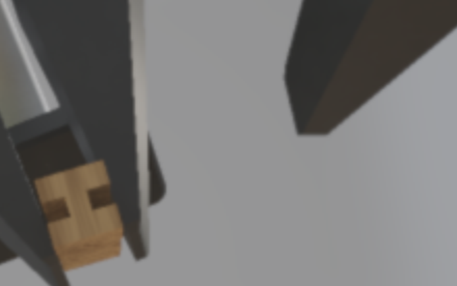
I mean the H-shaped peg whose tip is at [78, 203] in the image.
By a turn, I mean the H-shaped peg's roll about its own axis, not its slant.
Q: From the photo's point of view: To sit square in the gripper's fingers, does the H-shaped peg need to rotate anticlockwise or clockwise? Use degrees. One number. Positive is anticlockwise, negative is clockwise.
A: 6
